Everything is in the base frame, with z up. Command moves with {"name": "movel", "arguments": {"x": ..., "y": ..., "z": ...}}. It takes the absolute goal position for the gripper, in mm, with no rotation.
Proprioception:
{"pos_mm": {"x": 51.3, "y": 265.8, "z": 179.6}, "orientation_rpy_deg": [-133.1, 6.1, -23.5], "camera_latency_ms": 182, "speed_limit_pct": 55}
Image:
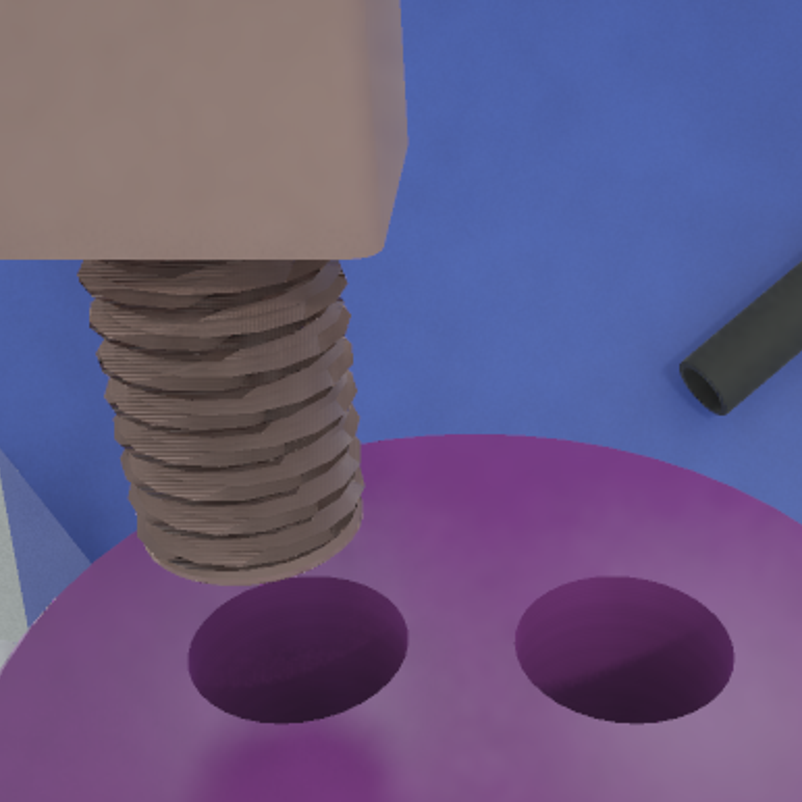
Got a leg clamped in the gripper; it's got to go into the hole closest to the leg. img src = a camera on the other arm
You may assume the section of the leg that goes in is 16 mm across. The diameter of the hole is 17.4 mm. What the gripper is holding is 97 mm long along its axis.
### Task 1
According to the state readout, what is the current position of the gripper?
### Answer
{"x": 51.3, "y": 265.8, "z": 179.6}
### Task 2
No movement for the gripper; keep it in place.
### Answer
{"name": "movel", "arguments": {"x": 51.3, "y": 265.8, "z": 179.6}}
